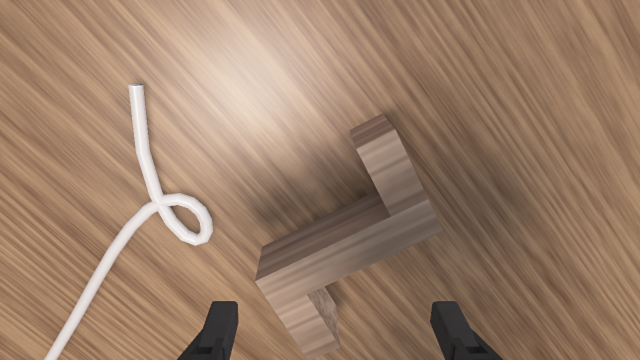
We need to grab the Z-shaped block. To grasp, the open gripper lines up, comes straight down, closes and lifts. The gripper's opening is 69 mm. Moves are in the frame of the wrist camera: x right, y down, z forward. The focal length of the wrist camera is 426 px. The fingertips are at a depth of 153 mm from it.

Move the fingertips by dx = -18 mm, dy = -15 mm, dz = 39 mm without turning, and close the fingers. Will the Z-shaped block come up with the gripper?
No.

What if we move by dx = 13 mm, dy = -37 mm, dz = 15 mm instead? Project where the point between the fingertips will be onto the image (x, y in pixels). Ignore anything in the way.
(367, 205)

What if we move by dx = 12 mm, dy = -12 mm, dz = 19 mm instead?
(362, 268)
